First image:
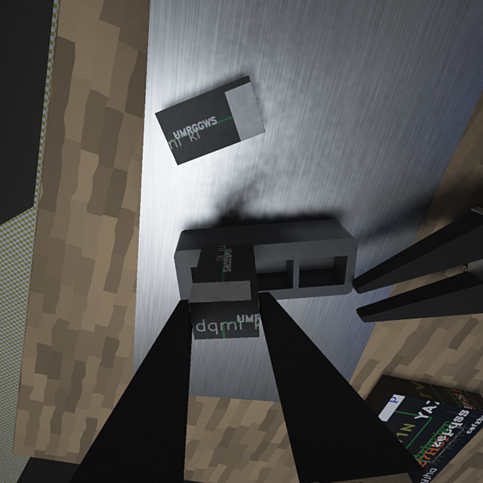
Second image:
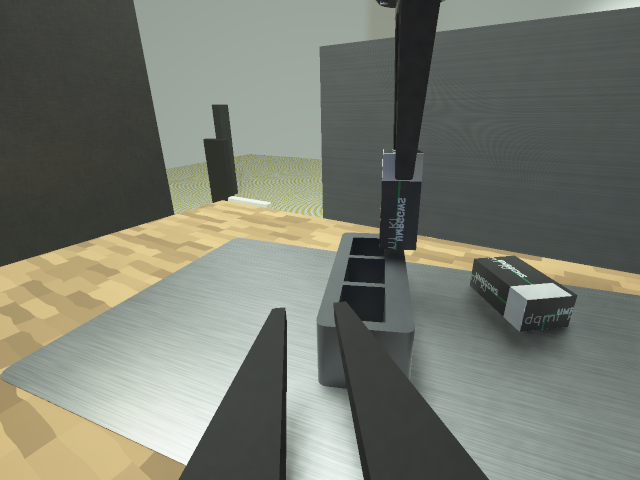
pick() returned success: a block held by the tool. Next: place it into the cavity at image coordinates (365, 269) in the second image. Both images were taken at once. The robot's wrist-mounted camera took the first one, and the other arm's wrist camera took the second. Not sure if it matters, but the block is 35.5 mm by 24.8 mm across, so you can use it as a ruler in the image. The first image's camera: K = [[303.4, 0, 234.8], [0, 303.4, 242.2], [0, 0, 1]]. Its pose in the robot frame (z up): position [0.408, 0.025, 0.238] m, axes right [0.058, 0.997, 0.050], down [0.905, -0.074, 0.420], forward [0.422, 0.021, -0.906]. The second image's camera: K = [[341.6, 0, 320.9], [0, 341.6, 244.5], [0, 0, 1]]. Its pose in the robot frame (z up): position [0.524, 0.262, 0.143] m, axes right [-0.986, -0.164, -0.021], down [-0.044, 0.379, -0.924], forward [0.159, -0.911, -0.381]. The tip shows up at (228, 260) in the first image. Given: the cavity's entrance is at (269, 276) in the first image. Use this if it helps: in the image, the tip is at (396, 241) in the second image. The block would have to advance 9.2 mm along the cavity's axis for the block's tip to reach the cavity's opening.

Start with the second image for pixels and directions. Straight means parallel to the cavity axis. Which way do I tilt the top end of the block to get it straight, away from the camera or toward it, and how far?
Toward the camera, 3 degrees
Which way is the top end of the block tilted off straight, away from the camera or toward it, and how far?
Away from the camera, 3 degrees
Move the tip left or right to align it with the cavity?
left
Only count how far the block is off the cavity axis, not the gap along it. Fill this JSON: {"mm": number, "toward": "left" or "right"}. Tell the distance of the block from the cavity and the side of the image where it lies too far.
{"mm": 20, "toward": "right"}
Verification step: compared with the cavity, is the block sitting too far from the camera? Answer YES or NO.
YES
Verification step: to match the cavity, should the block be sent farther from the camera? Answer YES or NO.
NO
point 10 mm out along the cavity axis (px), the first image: (271, 283)
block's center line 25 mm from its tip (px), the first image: (227, 279)
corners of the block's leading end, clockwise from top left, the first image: (201, 246), (253, 243), (254, 274), (205, 277)
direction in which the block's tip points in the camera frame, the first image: [0.01, -0.43, 0.90]
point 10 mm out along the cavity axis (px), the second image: (365, 256)
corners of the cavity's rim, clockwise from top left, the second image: (348, 257), (384, 259), (385, 283), (343, 281)
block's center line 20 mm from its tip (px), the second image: (398, 214)
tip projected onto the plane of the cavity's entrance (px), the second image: (395, 252)
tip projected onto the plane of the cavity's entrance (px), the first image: (228, 255)
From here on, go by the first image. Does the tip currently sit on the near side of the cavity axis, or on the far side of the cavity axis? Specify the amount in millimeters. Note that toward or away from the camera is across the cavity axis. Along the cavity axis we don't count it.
25 mm to the near side
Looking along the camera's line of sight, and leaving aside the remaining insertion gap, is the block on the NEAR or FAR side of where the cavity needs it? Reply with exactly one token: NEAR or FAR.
NEAR
